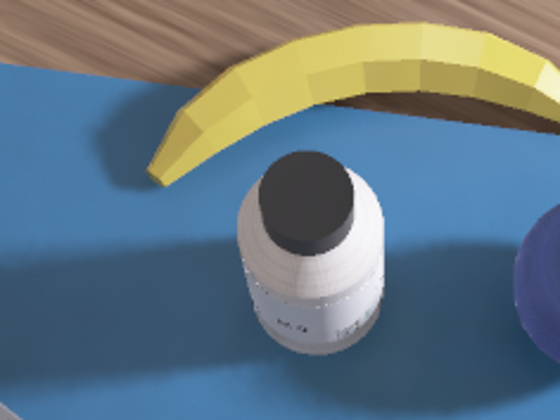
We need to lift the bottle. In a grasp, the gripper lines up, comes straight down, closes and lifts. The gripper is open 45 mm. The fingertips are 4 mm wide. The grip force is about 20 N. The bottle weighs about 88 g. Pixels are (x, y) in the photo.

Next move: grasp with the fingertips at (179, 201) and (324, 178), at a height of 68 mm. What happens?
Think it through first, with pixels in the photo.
Way in: a finger hits the bottle at (324, 153).
Answer: A finger hits the bottle on the way in.
